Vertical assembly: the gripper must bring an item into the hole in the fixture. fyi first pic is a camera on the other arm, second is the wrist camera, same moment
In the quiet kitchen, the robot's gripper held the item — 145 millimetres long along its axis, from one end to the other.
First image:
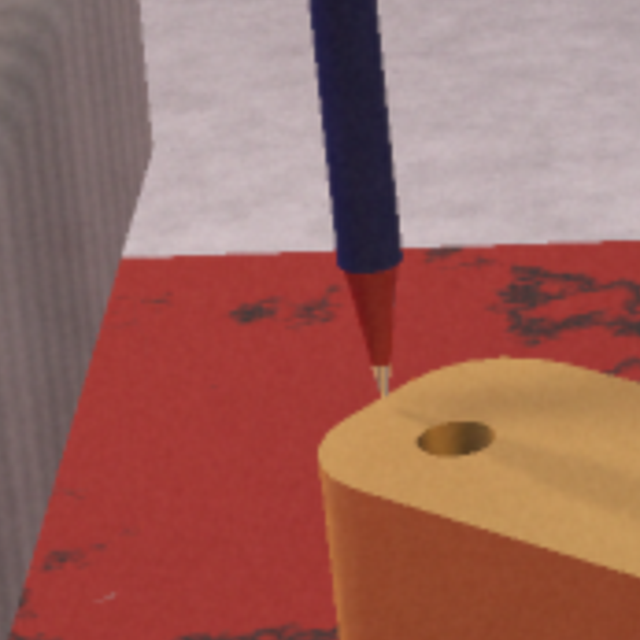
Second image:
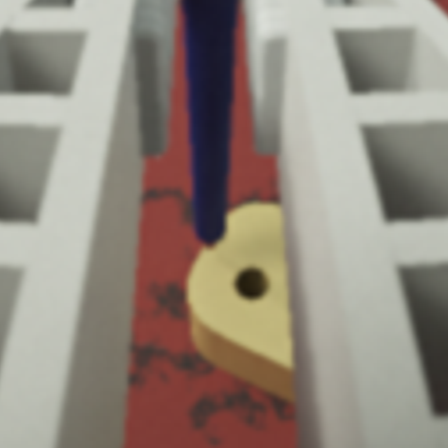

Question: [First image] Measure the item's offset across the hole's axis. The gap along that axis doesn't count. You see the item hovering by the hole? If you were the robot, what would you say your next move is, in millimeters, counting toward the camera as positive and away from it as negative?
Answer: +10 mm

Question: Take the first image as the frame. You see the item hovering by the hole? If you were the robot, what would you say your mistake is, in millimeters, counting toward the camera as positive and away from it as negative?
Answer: -10 mm

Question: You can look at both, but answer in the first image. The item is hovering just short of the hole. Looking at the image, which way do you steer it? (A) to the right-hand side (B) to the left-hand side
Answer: A

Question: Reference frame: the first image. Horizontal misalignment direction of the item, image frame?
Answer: left
